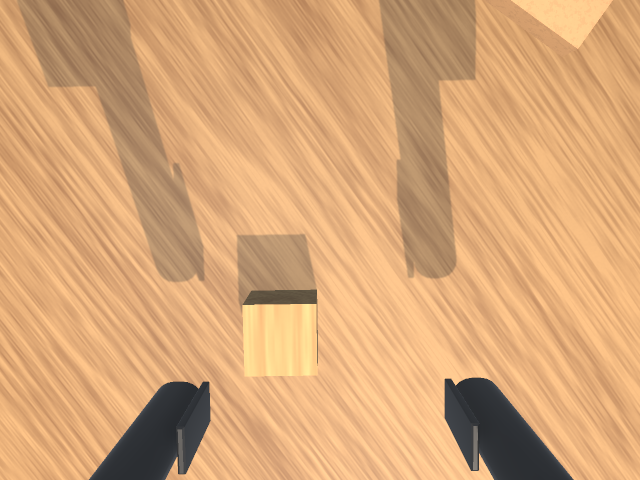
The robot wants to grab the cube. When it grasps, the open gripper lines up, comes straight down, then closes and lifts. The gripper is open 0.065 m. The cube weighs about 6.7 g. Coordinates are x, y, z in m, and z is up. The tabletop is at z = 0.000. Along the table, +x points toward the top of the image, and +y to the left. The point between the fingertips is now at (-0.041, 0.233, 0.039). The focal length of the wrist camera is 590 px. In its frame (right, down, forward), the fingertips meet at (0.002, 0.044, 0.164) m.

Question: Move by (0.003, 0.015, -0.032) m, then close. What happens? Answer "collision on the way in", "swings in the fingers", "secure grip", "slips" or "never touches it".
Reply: secure grip

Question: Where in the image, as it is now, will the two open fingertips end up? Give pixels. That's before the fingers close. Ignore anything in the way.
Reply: (182, 355) and (378, 353)

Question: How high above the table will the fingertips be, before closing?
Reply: 0.007 m
